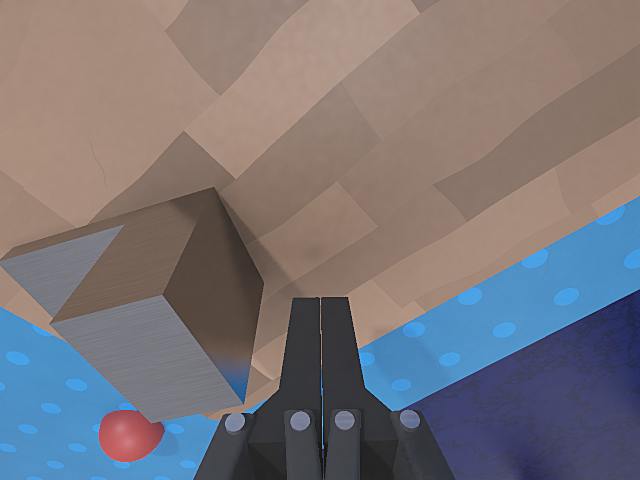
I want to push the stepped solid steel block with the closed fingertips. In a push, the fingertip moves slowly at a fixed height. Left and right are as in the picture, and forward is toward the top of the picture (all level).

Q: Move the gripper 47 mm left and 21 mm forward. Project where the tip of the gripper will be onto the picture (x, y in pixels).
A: [172, 274]

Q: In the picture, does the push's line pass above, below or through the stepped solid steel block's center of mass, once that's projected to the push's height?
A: Above it

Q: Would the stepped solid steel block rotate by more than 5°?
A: Yes.

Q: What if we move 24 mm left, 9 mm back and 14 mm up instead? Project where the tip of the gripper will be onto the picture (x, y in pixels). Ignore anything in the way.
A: [250, 372]

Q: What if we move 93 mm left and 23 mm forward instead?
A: [21, 272]
